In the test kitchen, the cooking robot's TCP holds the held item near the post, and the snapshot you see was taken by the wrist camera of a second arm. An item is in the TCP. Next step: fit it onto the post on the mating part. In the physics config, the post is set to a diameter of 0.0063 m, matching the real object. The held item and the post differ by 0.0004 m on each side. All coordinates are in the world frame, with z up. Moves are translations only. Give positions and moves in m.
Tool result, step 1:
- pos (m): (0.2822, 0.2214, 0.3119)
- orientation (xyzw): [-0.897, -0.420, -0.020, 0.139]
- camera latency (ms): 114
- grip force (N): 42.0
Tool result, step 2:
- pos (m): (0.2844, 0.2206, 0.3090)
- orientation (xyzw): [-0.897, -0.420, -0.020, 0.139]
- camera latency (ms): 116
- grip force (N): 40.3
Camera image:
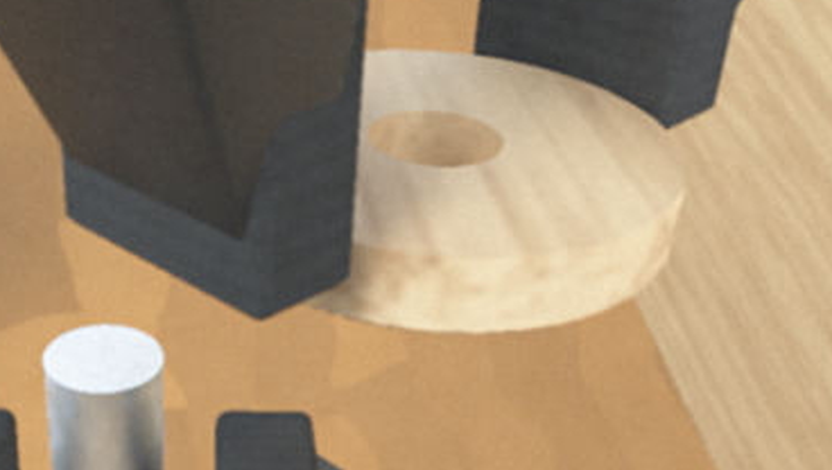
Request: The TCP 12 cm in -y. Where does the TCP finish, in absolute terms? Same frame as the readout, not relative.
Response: (0.2844, 0.1006, 0.3090)
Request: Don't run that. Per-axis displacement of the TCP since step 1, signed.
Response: (0.0022, -0.0008, -0.0029)
